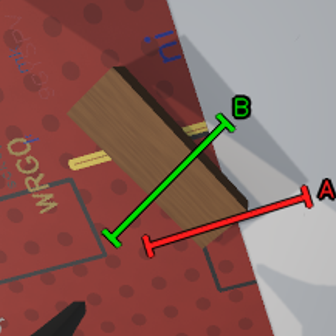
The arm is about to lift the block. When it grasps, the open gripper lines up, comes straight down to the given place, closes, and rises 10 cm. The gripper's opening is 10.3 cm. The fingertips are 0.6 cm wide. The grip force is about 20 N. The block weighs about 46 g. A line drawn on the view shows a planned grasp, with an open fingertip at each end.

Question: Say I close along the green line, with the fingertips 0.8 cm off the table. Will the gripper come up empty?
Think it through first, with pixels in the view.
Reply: Open fingertips: (111, 238) and (225, 122)
Way in: clear.
The fingers overlap it by 1.2 cm from their tips.
Width at the pads: 3.7 cm
Once gripped, the pads press on it about 5° from head-on.
Weight: about 46 g
Center of mass: (164, 160), 1.0 cm horizontally from the middle of where it's gripped
The pads can hold that.
Answer: No
